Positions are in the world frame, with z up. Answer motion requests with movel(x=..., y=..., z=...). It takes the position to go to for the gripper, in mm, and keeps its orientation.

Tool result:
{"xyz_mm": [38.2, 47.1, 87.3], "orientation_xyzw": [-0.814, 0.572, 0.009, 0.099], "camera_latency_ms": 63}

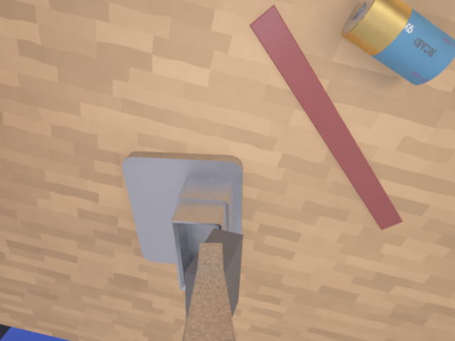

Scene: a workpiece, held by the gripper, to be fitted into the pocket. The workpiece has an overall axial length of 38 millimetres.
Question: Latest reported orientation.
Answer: [-0.814, 0.572, 0.009, 0.099]
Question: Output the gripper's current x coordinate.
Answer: 38.2 mm
